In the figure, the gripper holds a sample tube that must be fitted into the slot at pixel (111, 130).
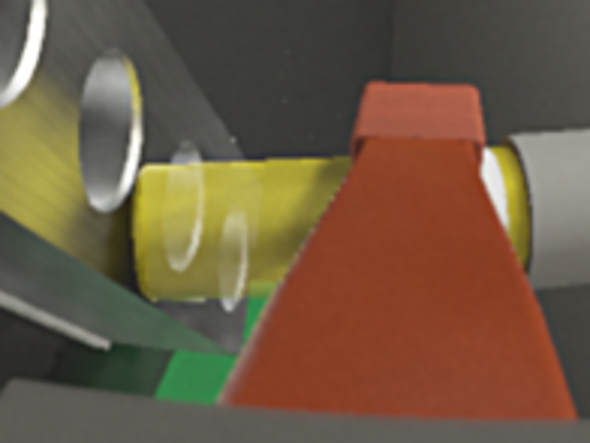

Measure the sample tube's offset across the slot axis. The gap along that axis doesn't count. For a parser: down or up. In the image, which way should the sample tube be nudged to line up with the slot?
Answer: up
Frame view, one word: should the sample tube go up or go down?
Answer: up
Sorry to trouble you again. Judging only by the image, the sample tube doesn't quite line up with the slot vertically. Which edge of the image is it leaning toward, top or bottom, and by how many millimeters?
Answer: Bottom, 14 mm
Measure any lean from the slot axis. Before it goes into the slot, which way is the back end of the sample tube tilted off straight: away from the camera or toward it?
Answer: The back end is tilted 14° away from the camera.
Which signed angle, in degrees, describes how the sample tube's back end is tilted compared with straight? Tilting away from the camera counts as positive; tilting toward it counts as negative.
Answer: +14°
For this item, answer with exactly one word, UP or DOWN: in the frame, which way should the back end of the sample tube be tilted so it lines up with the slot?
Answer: DOWN
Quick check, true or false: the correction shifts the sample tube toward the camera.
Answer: True
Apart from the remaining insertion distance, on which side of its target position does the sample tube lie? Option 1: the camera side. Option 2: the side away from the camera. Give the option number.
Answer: 2
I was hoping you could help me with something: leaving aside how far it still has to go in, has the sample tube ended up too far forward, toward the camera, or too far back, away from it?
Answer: back
